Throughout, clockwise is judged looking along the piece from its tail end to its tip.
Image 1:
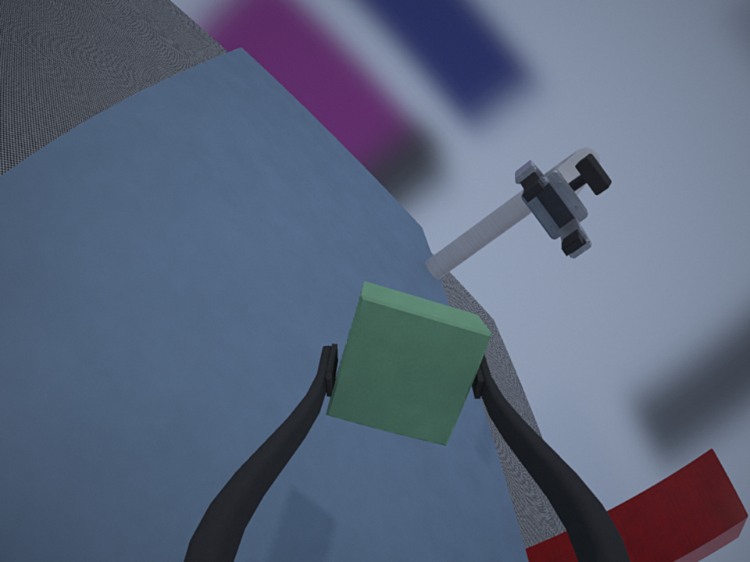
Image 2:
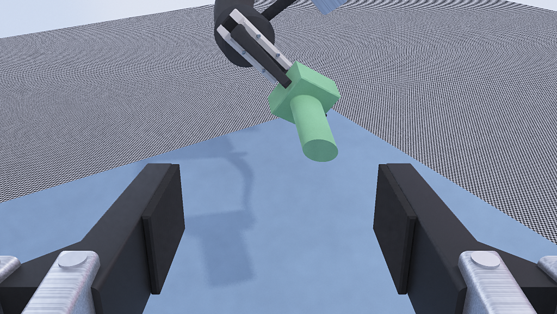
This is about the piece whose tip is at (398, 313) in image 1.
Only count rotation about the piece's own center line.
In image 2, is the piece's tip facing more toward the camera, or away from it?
Toward
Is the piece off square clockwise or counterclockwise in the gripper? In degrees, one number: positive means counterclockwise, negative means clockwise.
-16
